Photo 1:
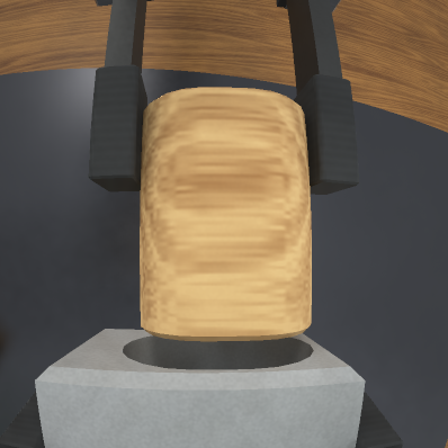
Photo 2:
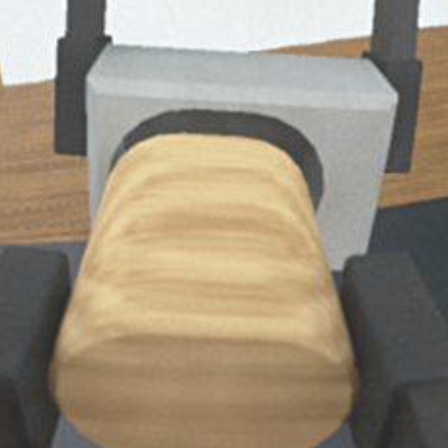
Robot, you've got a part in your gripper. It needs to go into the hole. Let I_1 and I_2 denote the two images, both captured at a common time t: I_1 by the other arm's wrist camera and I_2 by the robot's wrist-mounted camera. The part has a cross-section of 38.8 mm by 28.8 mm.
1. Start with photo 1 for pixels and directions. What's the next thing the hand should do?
It's lined up and straight, so push it straight in.
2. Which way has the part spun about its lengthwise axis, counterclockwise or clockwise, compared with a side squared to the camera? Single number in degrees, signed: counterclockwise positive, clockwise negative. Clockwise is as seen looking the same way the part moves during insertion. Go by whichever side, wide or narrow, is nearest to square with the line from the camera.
4
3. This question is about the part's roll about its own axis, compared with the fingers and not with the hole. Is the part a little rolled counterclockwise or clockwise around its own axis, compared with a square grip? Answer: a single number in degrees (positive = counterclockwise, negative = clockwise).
-3
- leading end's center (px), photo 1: (225, 328)
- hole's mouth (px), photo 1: (218, 347)
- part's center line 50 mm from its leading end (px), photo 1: (223, 117)
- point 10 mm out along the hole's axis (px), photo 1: (218, 304)
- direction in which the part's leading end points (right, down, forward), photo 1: [0.00, 1.00, 0.02]
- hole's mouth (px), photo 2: (216, 187)
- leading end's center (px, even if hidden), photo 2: (207, 199)
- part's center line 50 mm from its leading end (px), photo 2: (203, 403)
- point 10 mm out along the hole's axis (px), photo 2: (216, 214)
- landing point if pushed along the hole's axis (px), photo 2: (207, 188)
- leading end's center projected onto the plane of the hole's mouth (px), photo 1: (225, 346)
